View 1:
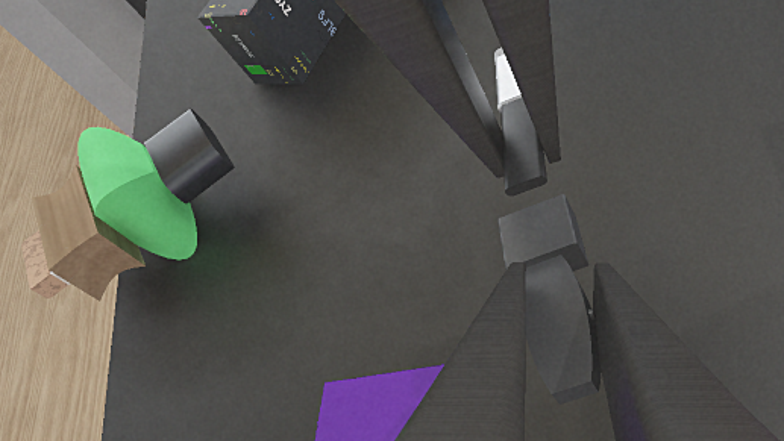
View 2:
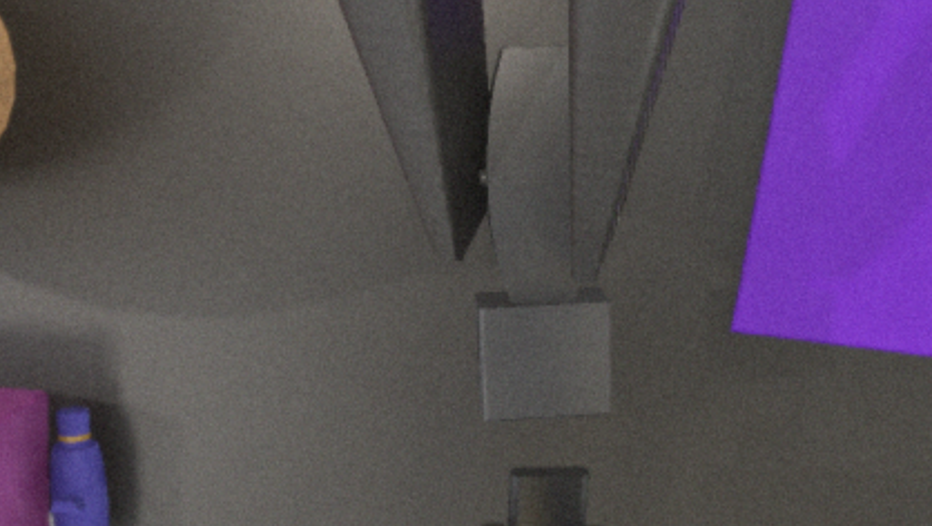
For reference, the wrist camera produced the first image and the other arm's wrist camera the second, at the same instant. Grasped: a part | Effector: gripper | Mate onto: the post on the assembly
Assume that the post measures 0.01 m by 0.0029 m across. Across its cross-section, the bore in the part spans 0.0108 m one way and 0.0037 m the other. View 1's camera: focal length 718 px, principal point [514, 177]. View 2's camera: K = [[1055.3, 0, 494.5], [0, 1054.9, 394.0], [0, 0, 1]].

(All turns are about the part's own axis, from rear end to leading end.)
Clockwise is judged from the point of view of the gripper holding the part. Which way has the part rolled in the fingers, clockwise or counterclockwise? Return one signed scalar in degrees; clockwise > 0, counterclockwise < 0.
-21
